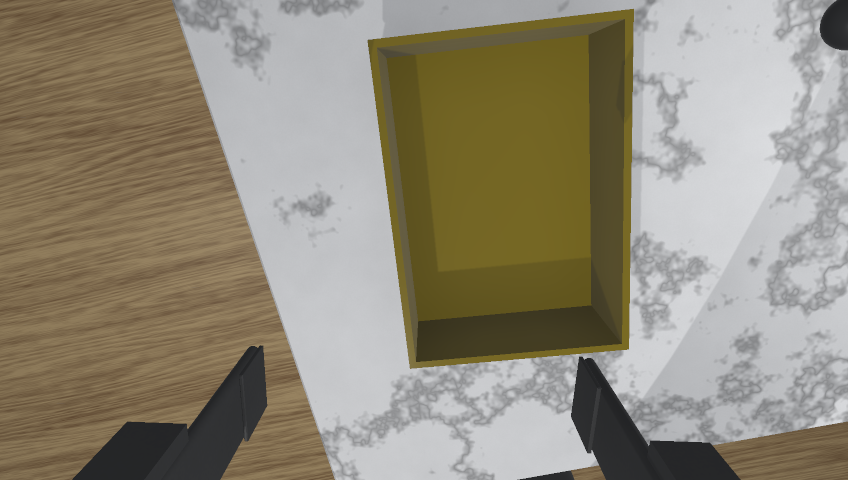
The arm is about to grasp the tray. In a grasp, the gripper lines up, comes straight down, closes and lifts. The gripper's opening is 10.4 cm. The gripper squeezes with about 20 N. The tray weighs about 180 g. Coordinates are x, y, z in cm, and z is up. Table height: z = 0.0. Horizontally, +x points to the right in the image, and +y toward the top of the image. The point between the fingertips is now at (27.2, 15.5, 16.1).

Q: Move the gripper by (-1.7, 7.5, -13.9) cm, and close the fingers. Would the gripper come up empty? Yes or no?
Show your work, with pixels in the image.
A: Open fingertips: (304, 126) and (484, 133)
Their height above the table: 2.1 cm
Way in: clear.
The fingers overlap it by 3.5 cm from their tips.
Width at the pads: 0.6 cm
Once gripped, the pads press on it head-on.
Weight: about 180 g
Center of mass: (499, 195), 7.6 cm horizontally from the middle of where it's gripped
The pads can hold that.
Answer: No

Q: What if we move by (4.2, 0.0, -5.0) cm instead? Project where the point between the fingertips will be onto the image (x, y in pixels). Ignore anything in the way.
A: (519, 317)
